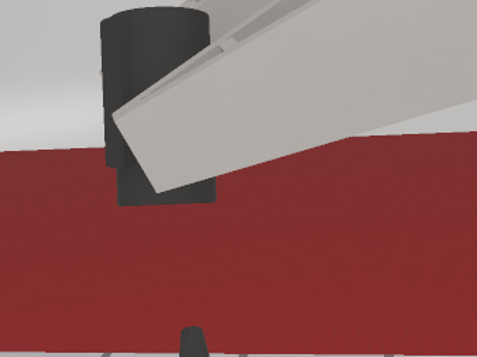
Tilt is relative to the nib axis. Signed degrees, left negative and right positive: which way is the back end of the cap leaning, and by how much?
+4°
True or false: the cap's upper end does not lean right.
false
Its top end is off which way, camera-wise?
Away from the camera.
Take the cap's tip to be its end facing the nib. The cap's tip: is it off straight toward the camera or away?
Toward, by 17°.
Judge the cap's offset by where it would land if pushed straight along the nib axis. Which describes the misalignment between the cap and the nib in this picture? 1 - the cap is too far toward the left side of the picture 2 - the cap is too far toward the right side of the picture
1
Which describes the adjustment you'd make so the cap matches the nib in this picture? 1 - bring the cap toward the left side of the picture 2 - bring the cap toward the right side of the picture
2
